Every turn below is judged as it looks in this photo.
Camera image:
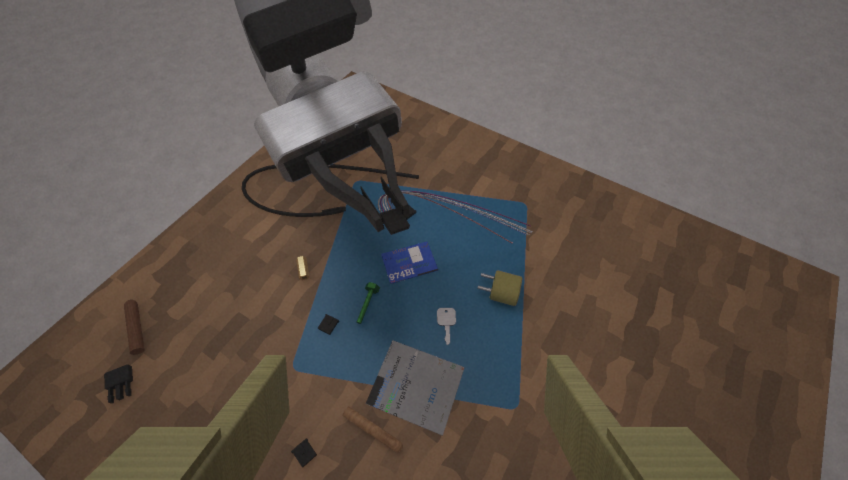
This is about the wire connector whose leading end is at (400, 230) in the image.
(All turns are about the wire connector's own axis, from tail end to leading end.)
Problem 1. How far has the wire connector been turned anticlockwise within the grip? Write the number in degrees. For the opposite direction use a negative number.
-18
